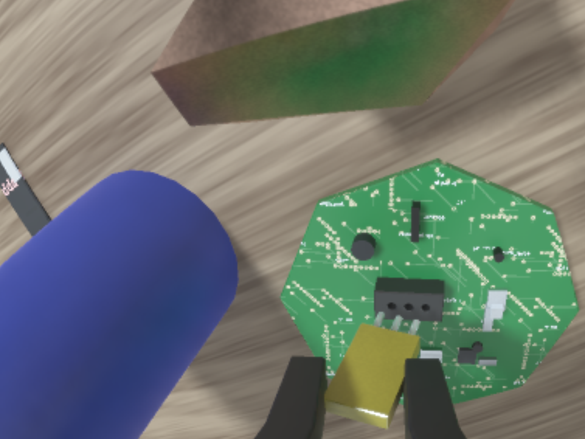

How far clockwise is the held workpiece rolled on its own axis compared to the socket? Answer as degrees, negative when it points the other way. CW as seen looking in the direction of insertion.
0.0
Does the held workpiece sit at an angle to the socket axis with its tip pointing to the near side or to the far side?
Near side
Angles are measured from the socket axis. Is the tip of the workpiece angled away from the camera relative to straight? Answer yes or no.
no
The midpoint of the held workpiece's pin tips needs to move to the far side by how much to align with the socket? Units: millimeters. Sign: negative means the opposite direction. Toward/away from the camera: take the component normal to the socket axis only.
3.3
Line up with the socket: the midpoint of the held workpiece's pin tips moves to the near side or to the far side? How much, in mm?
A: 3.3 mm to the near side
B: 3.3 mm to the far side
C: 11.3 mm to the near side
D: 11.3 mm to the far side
B
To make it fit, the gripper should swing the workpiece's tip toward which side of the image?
Left
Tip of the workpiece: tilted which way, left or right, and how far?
13.0° to the right
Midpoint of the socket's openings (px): (408, 307)
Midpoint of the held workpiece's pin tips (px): (399, 318)
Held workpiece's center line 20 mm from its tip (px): (374, 372)
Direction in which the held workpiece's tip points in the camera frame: [0.34, -0.48, 0.81]
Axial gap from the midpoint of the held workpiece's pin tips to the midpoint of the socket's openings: 9.8 mm
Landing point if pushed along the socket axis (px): (401, 298)
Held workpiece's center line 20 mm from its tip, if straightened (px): (393, 366)
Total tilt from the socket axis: 17.1°
